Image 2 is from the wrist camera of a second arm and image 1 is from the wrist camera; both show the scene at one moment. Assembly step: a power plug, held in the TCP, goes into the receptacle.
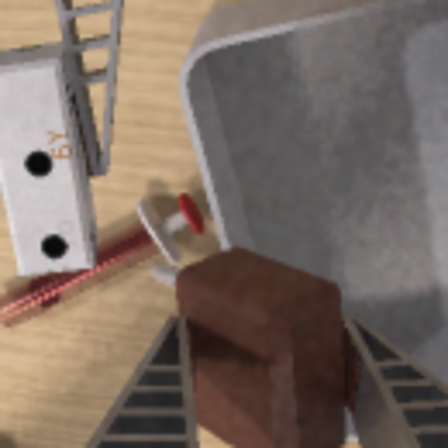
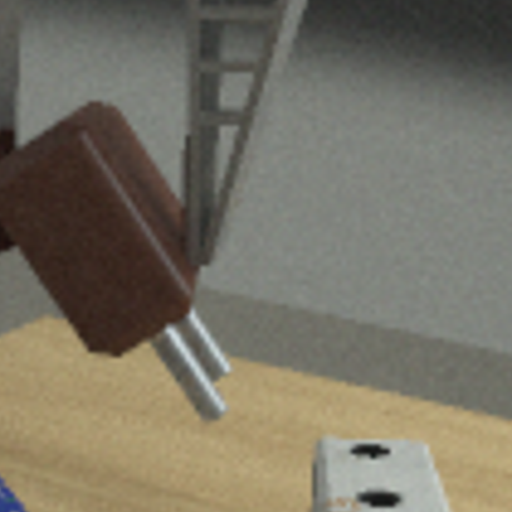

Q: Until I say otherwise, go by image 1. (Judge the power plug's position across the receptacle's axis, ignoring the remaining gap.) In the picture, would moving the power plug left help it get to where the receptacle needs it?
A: Yes
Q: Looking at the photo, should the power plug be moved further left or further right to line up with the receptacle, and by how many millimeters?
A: Further left, 27.5 mm
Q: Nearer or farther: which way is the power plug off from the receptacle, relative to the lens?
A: Farther
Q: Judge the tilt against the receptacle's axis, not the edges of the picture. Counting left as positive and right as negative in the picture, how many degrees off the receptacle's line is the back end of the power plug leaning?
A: -32°
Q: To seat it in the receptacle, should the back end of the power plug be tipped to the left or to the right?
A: left
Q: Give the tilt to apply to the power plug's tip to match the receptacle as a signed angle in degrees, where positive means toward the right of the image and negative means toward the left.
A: +32°
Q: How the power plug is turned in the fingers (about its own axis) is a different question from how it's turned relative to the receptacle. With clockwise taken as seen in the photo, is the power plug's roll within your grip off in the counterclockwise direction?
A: Yes
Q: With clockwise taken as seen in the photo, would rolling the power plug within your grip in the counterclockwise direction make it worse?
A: Yes
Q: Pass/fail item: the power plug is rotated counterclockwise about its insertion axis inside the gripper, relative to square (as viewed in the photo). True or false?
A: True
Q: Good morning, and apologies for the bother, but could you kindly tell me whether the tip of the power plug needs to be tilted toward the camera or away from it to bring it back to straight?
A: Toward
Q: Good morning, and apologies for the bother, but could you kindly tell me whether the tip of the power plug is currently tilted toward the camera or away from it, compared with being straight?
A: Away
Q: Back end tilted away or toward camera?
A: toward
